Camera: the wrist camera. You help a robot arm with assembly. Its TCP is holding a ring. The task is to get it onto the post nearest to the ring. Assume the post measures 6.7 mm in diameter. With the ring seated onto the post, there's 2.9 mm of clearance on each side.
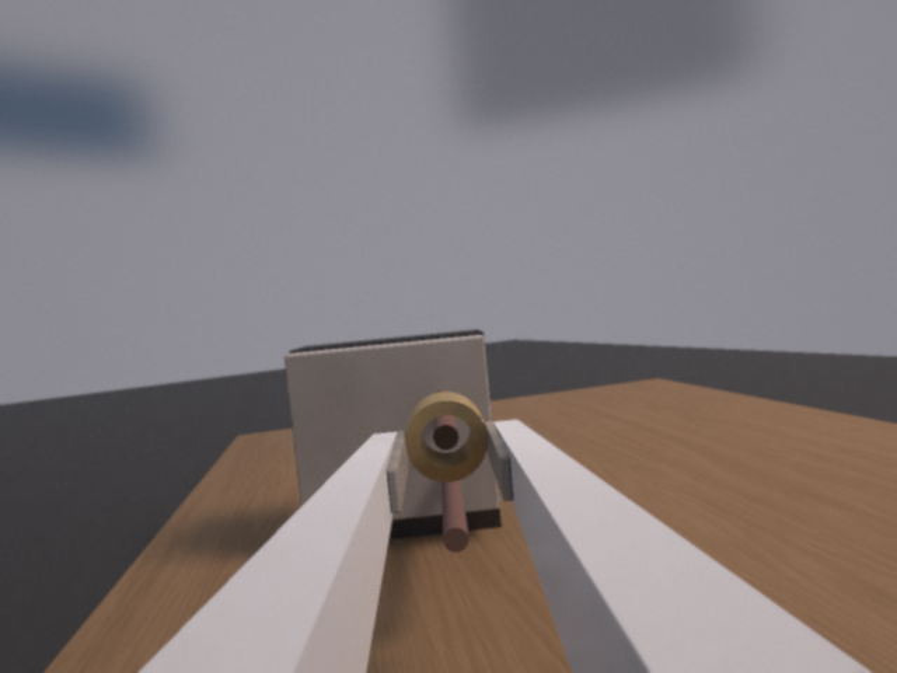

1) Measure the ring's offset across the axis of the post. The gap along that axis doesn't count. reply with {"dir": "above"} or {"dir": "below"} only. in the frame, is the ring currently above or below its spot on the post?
{"dir": "above"}
